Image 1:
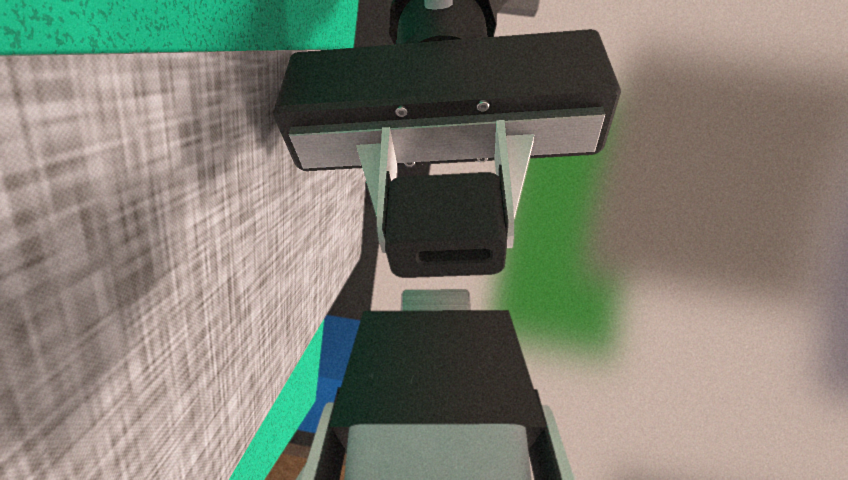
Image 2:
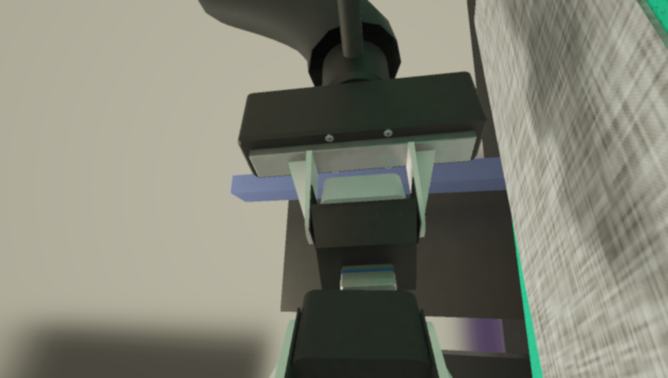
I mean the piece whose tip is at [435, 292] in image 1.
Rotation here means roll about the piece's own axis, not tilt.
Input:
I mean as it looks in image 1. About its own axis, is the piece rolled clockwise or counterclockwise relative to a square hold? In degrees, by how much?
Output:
Counterclockwise, 1 deg
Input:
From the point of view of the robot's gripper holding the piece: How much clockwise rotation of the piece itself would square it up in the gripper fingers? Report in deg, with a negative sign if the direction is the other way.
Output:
1
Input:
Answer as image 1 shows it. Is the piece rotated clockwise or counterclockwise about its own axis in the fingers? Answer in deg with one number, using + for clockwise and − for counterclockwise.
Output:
-1
